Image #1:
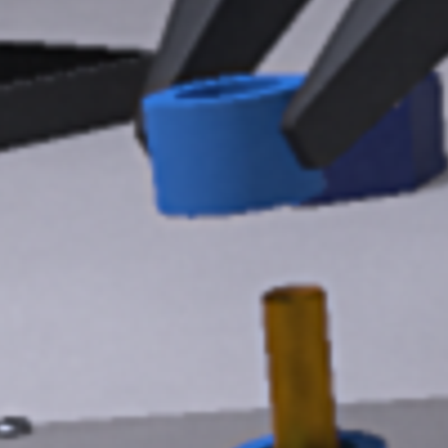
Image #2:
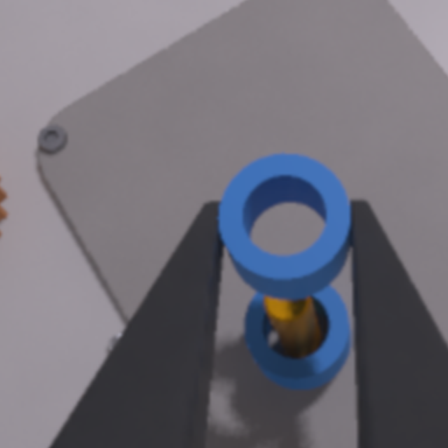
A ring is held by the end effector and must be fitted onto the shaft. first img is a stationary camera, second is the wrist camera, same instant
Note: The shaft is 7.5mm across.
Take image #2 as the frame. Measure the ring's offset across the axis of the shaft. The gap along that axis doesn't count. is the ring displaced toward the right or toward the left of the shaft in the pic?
toward the right
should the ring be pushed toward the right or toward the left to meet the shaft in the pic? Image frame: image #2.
toward the left
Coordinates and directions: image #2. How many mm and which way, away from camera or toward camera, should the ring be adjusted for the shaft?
5.5 mm toward the camera.
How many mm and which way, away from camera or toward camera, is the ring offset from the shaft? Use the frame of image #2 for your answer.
5.5 mm away from the camera.
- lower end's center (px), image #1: [240, 200]
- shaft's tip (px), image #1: [293, 290]
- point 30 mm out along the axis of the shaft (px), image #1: [271, 26]
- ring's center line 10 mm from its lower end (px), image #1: [230, 111]
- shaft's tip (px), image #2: [286, 298]
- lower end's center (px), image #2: [289, 240]
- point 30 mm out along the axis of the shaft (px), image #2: [267, 245]
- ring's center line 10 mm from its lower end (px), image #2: [285, 220]
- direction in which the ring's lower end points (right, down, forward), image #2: [0.04, 0.39, 0.92]
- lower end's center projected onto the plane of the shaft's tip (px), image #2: [295, 261]
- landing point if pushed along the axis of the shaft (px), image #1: [249, 302]
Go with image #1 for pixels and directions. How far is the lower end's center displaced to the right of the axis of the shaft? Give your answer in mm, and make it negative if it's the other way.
-5.0
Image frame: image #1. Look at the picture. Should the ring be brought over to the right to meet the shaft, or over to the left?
right
